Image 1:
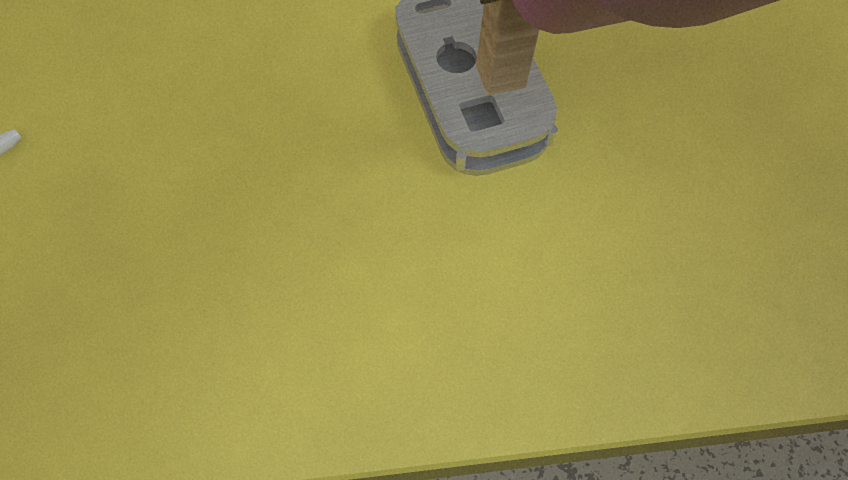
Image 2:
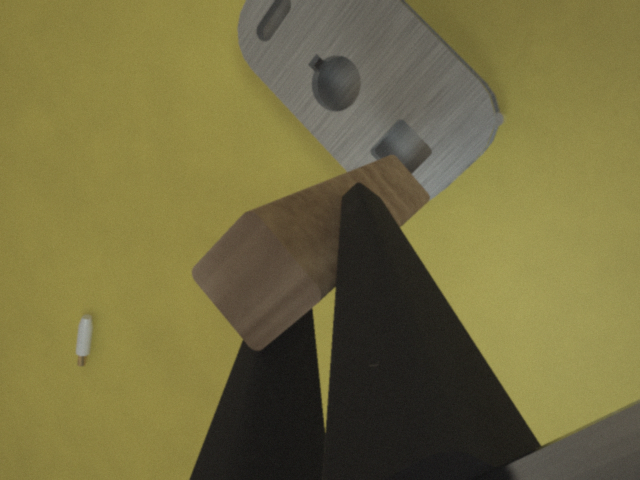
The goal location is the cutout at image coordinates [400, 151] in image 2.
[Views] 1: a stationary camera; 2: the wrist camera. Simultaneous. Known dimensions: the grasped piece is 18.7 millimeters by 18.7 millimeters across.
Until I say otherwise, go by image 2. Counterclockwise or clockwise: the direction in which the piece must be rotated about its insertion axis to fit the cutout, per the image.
counterclockwise
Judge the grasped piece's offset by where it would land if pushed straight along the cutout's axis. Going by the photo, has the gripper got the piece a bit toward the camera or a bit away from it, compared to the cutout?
A bit toward the camera, 5.4 mm.
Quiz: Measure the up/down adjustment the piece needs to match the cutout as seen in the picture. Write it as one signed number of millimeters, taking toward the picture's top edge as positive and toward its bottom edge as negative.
+12.5 mm
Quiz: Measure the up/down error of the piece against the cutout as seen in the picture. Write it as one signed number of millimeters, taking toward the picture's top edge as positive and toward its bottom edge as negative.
-12.5 mm
